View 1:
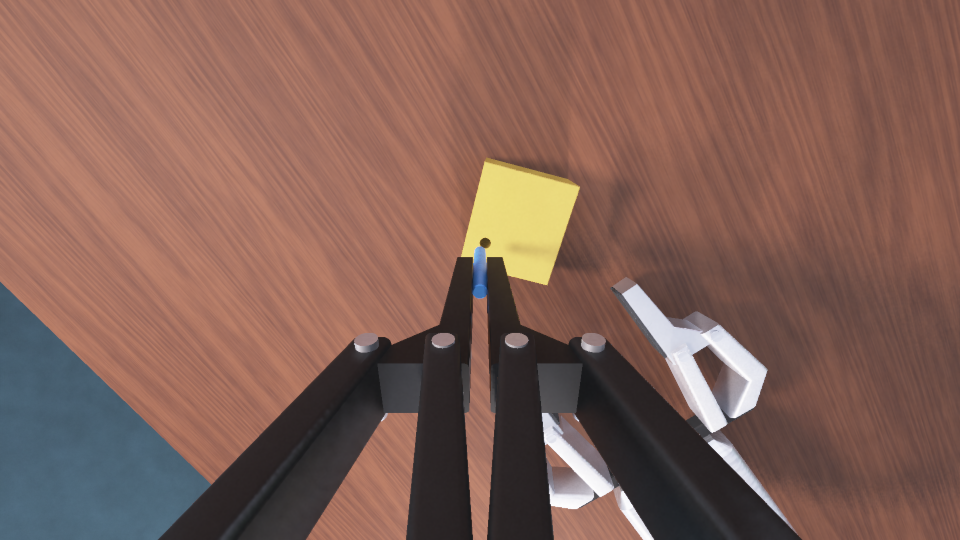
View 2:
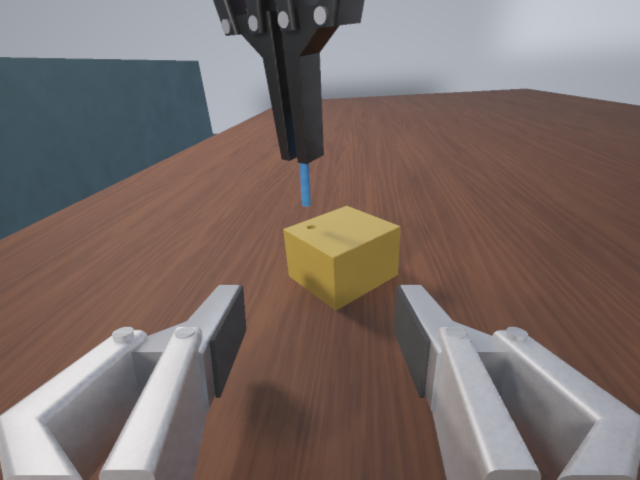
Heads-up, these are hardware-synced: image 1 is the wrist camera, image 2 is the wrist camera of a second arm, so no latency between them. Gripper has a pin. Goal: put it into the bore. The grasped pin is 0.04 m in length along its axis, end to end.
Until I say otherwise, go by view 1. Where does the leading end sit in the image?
(480, 251)
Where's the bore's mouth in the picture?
(485, 243)
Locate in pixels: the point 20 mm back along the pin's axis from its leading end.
(480, 268)
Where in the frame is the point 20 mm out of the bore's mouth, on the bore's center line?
(483, 258)
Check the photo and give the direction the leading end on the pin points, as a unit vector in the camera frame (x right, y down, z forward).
[0.00, -0.33, 0.94]
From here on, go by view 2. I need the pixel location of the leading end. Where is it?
(306, 205)
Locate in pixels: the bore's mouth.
(311, 227)
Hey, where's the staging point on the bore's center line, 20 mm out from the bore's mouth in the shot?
(308, 187)
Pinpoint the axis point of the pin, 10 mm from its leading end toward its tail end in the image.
(305, 185)
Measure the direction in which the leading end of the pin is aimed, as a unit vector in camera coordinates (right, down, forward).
[0.03, 0.87, 0.48]
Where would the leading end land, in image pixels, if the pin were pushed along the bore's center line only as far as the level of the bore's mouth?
(308, 226)
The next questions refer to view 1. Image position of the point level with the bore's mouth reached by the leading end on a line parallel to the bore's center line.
(481, 243)
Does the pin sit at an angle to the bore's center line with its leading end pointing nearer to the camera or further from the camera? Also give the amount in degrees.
0°
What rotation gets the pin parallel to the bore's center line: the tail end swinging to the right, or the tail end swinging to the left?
left
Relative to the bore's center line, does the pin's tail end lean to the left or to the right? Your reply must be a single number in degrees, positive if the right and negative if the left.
2
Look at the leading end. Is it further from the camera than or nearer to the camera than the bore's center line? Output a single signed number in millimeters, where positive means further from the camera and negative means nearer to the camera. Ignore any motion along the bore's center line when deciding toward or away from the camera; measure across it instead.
0.5
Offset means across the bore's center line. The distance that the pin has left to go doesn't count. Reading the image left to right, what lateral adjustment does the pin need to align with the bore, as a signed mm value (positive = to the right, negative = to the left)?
+1.7 mm
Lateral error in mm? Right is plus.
-1.7 mm
